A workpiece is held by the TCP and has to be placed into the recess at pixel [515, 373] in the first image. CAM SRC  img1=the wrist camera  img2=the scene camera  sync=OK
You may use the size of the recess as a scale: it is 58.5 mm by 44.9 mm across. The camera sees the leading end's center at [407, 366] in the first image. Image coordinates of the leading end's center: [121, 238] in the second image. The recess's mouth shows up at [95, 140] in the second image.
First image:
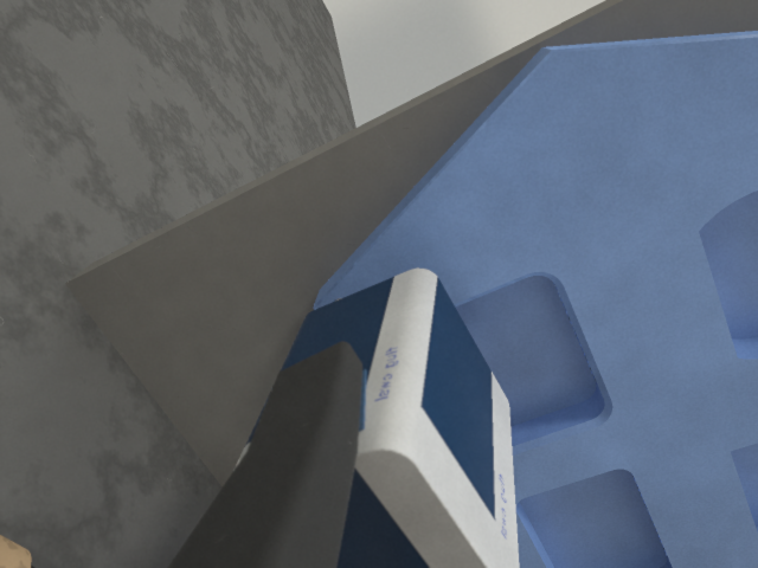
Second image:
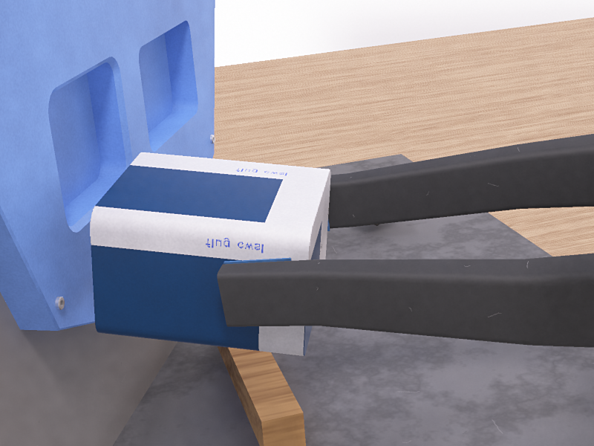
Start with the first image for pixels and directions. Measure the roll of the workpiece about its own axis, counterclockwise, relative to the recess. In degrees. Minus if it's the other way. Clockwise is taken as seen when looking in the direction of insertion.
+2
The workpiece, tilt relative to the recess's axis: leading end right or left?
Right
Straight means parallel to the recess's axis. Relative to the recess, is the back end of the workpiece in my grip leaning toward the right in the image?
No
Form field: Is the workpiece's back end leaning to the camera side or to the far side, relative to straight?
The back end leans 5° to the far side.
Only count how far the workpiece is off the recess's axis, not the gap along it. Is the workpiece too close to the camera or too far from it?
Too close
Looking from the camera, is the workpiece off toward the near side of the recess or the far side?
Near side
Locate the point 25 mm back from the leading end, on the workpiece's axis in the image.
[397, 425]
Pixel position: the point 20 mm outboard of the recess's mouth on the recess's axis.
[525, 410]
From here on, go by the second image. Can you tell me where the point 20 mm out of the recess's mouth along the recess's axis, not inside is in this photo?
[149, 139]
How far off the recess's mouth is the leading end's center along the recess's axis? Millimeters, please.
16 mm
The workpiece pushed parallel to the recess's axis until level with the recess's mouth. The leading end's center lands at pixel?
[77, 238]
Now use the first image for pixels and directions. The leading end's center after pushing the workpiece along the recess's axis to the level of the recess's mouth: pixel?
[408, 339]
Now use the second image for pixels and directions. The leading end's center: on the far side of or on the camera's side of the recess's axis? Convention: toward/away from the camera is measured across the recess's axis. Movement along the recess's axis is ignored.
Camera's side
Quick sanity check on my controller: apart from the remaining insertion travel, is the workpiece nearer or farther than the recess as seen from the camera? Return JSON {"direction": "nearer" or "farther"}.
{"direction": "nearer"}
